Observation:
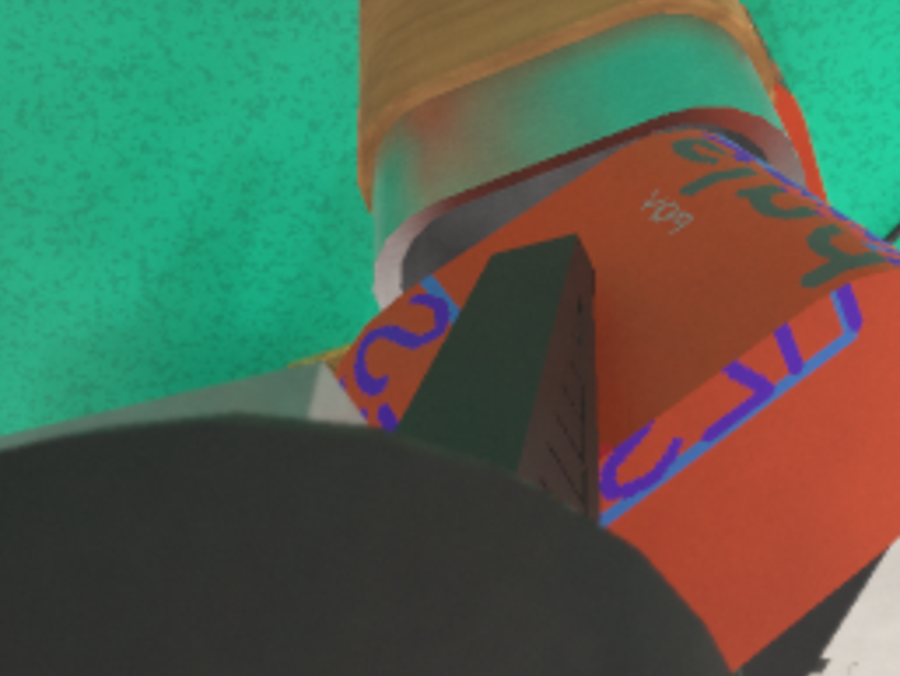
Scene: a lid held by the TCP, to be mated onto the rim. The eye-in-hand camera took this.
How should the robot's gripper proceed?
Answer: Tilt the lid's tail end 21° to the left and 7° away from the viewer, pivoting on its leading end. Shift the lid 5 mm to the right and 1 mm toward the viewer. Then guide it straight on.

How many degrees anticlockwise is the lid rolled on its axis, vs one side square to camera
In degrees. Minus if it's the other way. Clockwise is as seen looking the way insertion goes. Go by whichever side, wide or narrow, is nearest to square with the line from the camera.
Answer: -11

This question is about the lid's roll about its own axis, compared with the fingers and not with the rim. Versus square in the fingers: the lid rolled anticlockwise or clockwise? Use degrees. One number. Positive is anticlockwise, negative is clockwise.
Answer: -1
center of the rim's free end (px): (592, 246)
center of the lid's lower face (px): (566, 327)
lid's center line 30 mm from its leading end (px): (720, 495)
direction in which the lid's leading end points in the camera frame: [-0.45, -0.34, 0.83]
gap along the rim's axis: 11 mm
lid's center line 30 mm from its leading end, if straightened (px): (611, 567)
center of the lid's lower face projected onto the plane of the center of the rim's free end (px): (553, 259)
